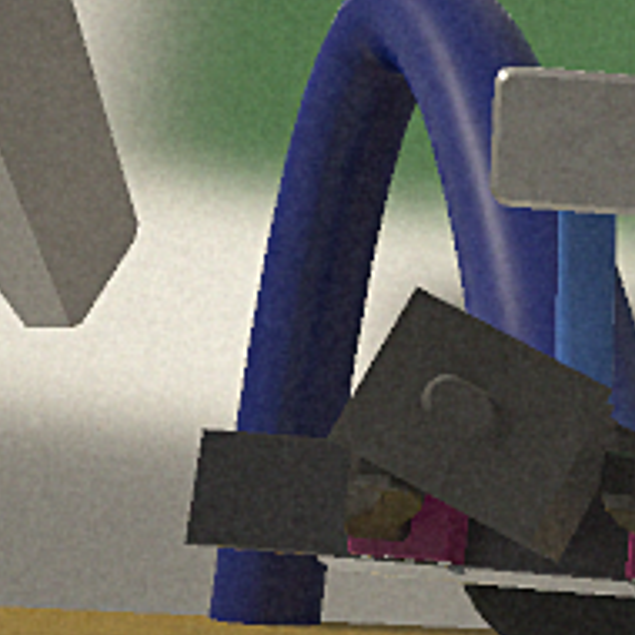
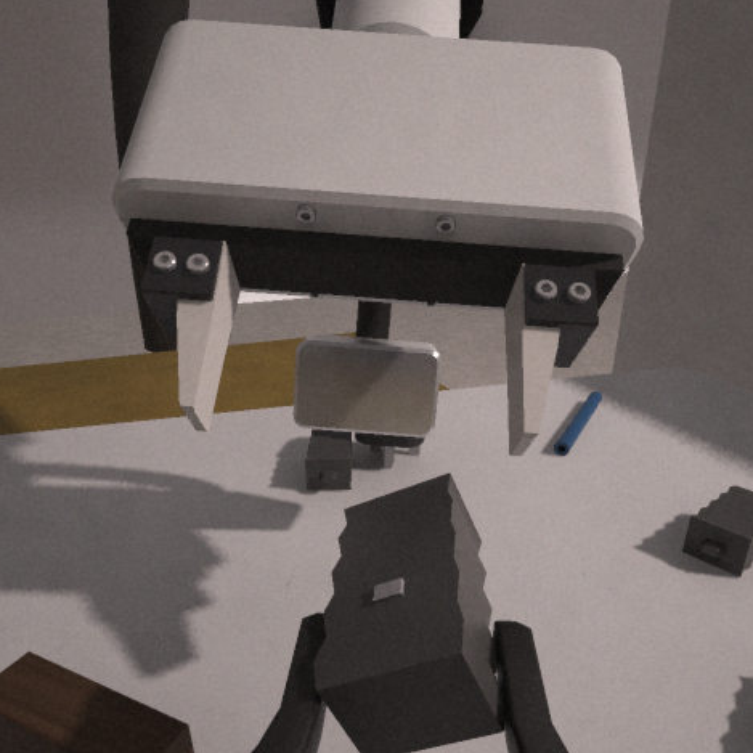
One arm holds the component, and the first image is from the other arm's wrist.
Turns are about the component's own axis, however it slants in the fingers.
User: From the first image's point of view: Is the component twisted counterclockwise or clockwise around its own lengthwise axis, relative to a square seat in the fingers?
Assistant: Clockwise
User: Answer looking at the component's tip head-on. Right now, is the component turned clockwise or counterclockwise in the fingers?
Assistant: Clockwise
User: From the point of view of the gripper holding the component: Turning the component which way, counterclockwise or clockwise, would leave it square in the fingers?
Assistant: Clockwise
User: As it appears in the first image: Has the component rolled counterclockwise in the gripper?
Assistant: No
